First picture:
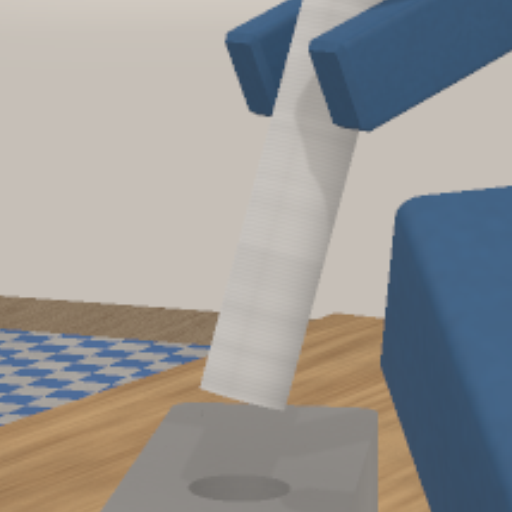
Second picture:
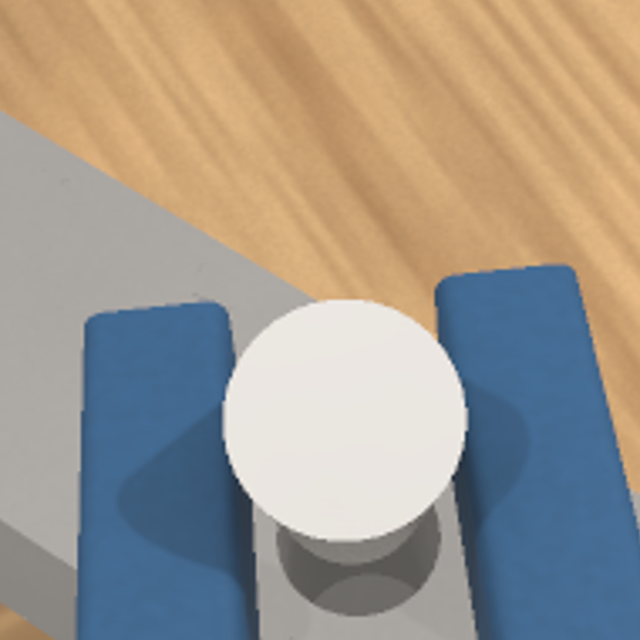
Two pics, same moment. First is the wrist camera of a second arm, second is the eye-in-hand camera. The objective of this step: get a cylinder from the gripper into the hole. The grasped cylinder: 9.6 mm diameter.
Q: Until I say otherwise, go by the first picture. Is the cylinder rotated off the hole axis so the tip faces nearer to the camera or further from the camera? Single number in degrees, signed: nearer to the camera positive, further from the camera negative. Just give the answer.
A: 10
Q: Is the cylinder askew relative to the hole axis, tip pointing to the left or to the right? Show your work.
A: Tip at (242,398)
30 mm back along its center line: (312,135)
If it were straight, that would be at (242,128)
The difference has a component of 71.0 px to the right
At about 9.29 px/mm, that's 71.0 / 9.29 = 7.6 mm
Its tail end leans asin(7.6 / 30) = 15° that way, so its tip points to the left
So: left
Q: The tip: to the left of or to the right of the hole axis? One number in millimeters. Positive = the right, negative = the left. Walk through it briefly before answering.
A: Tip at (242,398), hole at (239,487)
Gap along the axis ≈ 10.1 mm
Pushed straight in, it lands at (242,487)
Its miss has a component of 2.8 px to the right
Scale that way ≈ 9.1 px/mm
Offset = 2.8 / 9.1 = 0.3 mm
So: 0.3
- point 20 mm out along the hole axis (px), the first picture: (239,311)
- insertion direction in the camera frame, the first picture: [0.02, 0.98, 0.17]
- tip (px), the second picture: (351,489)
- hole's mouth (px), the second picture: (358,537)
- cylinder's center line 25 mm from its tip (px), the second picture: (349,463)
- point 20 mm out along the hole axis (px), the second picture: (346,426)
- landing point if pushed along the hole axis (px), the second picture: (357,541)
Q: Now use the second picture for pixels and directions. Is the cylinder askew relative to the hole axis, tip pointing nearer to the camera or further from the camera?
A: further
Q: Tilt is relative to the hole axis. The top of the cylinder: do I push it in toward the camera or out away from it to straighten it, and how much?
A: Out away from the camera, 18 degrees
